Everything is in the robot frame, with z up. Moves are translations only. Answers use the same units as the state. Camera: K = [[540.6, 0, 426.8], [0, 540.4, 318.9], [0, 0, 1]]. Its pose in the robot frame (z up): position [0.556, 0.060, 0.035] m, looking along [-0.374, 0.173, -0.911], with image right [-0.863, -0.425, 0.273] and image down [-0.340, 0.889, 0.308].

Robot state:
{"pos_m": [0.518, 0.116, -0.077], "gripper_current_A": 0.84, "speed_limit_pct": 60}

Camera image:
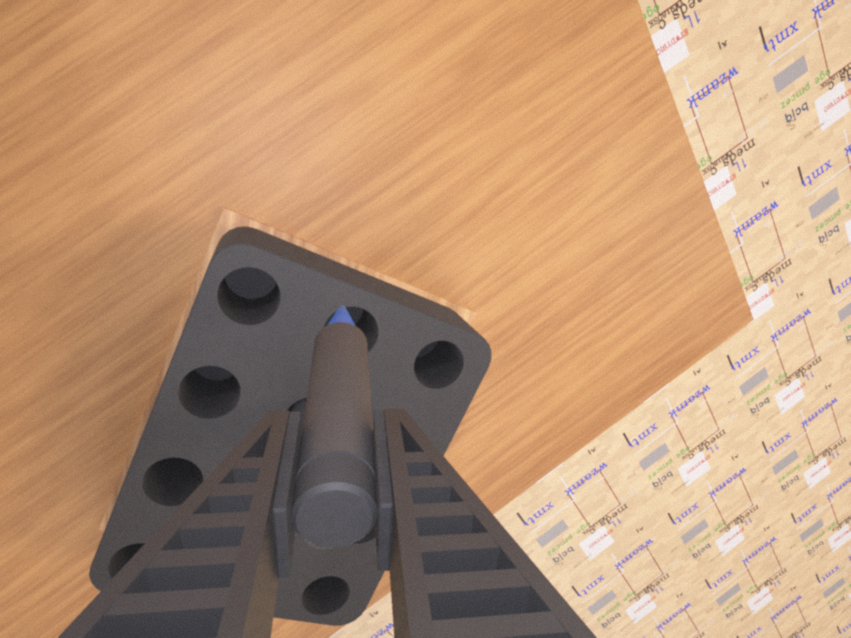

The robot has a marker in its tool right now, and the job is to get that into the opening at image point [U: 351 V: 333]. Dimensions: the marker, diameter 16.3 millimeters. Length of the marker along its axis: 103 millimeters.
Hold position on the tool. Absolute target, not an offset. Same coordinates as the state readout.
[0.518, 0.116, -0.077]
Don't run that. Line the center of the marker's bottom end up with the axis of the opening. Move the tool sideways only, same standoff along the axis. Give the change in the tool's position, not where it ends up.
[-0.011, 0.012, 0.000]
